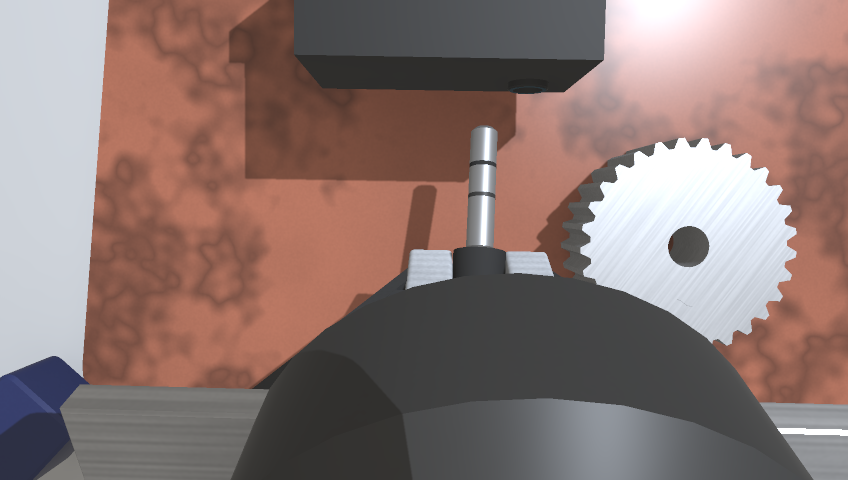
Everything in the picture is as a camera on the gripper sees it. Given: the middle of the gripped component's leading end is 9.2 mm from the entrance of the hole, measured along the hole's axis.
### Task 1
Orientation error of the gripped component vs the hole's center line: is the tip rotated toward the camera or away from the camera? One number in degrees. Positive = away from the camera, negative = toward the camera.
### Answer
+15
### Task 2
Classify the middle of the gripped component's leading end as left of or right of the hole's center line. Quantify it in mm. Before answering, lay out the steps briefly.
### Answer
Tip at (484, 128), hole at (527, 90)
Gap along the axis ≈ 9.2 mm
Pushed straight in, it lands at (485, 90)
Its miss has a component of 42.5 px left
Scale that way ≈ 4.23 px/mm
Offset = 42.5 / 4.23 = 10.0 mm
So: 10.0 mm left
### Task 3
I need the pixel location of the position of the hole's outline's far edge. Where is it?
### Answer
(527, 93)
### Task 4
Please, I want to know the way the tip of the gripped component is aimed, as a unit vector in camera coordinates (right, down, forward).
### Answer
[0.06, -0.98, 0.20]
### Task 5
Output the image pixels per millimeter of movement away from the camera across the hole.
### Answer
0.9
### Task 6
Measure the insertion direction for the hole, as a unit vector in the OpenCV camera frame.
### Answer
[0.02, -1.00, -0.06]
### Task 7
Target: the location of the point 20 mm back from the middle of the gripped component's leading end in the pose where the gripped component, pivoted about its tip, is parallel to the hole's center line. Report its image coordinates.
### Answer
(482, 212)
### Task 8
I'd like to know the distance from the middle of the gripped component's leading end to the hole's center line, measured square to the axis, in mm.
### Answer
10.1
